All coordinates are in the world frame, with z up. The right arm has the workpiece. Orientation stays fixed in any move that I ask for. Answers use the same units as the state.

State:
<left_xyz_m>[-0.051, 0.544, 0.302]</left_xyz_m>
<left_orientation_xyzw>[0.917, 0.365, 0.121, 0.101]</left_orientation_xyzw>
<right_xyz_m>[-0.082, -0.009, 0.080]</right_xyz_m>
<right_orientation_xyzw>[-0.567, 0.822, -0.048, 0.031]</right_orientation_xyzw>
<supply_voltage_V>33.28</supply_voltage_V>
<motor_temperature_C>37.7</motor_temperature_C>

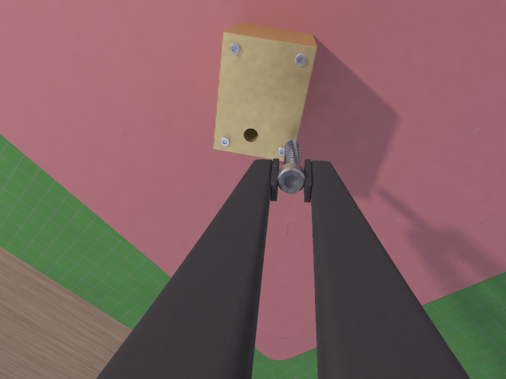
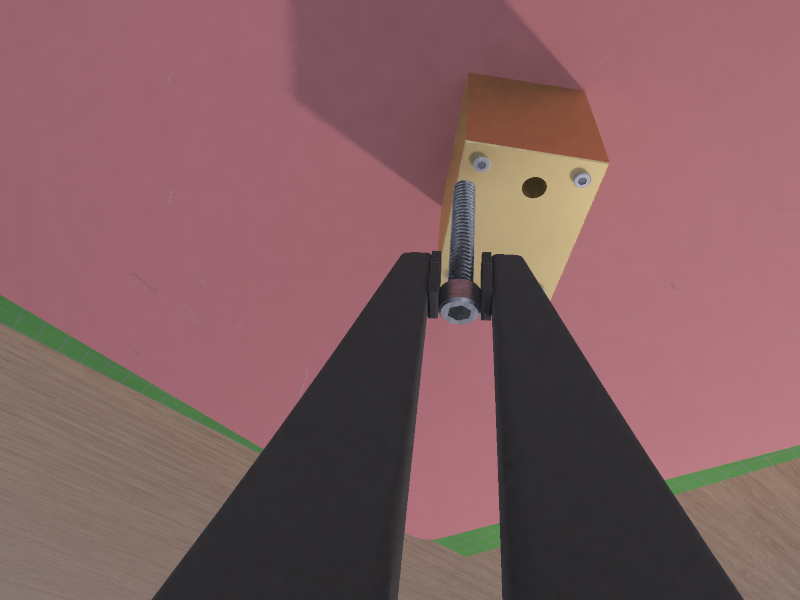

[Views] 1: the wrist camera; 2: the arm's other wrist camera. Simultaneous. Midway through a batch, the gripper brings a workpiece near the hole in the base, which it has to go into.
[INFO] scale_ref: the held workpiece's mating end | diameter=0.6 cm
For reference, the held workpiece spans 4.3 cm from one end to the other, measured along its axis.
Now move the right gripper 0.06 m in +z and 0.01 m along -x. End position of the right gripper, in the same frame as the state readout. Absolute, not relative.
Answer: [-0.092, -0.009, 0.140]
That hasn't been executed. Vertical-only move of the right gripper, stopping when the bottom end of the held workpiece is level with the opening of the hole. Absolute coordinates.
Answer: [-0.082, -0.009, 0.075]
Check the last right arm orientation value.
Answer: [-0.567, 0.822, -0.048, 0.031]
